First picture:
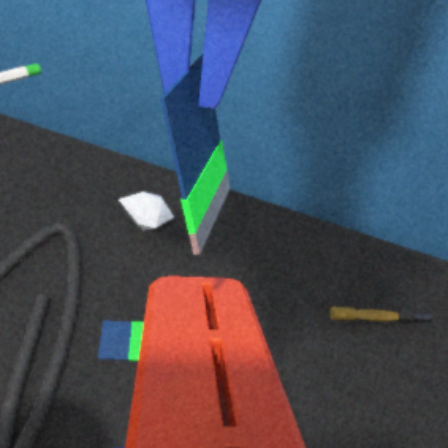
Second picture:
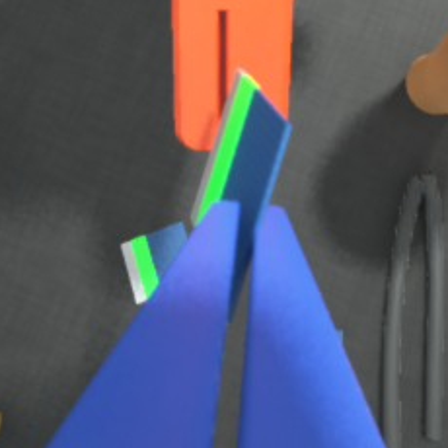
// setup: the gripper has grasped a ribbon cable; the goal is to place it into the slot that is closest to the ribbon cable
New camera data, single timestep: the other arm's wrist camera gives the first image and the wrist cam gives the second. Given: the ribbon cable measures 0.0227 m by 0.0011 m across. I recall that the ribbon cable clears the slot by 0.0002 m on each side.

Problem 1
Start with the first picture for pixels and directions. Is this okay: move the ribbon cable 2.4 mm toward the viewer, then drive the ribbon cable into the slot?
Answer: Not yet. Swing the ribbon cable's rear end 12° to the right and 18° away from the viewer, pivoting on its leading end. Roll it 19° anticlockwise, as seen from its rear end. Then make that move, and push it straight in.
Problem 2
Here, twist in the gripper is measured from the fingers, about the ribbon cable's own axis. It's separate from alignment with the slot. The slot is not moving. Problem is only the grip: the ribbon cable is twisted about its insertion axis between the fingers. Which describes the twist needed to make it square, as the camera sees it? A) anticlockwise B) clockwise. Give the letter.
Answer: A
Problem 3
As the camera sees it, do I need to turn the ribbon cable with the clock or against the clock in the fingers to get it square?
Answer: against
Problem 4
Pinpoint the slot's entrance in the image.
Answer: [210, 303]
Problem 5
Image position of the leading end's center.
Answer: [213, 218]
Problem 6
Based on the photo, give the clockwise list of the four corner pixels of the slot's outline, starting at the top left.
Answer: [202, 283], [210, 283], [219, 329], [209, 329]
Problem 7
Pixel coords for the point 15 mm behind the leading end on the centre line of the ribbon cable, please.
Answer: [198, 138]
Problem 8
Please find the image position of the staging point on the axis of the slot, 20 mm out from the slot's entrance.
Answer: [216, 193]
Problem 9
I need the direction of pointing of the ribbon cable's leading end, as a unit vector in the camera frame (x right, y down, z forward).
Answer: [0.16, 0.84, 0.52]
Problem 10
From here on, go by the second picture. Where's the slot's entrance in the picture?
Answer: [222, 74]
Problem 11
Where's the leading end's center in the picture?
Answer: [216, 143]
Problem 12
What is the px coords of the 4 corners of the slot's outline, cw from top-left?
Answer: [217, 11], [227, 11], [226, 132], [217, 132]
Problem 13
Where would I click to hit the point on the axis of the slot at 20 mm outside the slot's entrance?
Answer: [214, 150]
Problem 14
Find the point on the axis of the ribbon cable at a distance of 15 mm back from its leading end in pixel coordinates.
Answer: [238, 184]
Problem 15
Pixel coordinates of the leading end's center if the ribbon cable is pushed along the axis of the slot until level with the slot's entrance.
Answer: [222, 86]
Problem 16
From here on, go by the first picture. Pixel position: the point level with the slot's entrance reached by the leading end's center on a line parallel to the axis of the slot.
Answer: [208, 299]
